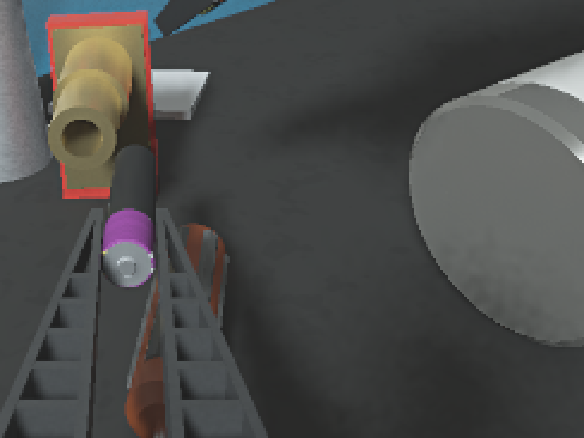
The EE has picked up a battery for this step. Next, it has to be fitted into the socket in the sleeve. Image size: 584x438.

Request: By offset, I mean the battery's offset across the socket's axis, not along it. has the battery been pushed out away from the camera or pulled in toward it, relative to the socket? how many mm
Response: pulled in toward the camera, 2.9 mm

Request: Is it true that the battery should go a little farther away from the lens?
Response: Yes

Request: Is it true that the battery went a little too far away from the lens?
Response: No

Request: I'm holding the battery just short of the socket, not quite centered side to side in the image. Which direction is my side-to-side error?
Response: Rightward.

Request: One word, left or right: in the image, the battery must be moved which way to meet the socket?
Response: left
